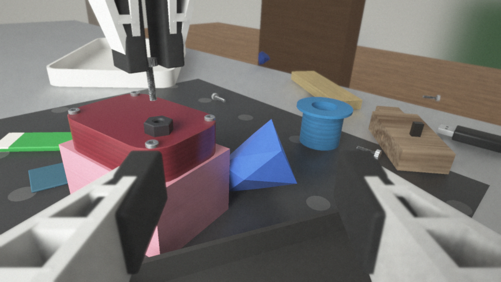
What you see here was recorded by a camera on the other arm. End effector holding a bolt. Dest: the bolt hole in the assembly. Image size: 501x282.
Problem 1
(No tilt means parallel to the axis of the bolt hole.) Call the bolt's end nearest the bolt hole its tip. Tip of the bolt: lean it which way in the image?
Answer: Left
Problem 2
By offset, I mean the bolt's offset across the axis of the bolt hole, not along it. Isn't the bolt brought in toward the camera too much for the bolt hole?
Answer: No
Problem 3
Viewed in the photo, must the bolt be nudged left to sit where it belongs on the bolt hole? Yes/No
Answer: No
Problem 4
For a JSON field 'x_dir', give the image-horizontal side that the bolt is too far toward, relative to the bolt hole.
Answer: left
